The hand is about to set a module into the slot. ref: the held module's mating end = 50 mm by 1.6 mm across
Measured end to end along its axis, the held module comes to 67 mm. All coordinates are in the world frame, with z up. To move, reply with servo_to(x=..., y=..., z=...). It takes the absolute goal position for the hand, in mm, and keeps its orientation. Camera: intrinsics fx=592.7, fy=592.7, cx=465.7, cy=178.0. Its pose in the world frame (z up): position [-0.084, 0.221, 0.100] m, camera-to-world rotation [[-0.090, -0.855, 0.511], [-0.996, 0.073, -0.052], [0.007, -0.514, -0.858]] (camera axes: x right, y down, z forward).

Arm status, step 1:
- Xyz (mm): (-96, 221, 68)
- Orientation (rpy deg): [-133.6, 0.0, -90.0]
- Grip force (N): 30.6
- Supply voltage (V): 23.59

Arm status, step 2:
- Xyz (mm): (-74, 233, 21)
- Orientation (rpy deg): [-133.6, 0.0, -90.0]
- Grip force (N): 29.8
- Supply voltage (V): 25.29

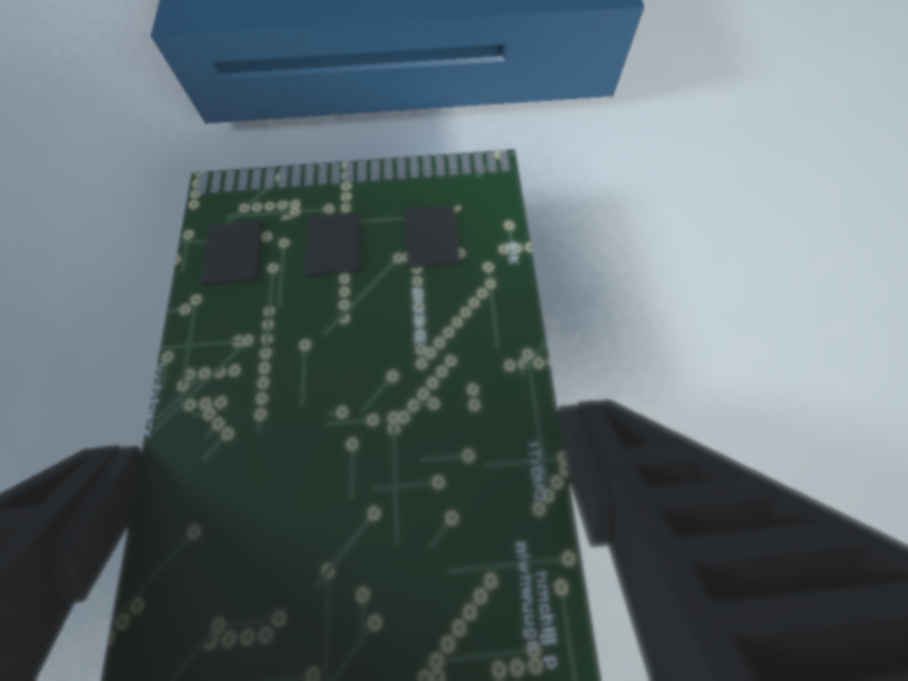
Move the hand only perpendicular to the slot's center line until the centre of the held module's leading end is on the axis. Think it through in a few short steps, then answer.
Now at (-74, 233, 21)
Move by (0, 0, -3)
x: -74 + 0 = -74
y: 233 + 0 = 233
z: 21 - 3 = 18
=> servo_to(x=-74, y=233, z=18)
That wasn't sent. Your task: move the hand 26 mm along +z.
servo_to(x=-74, y=233, z=47)
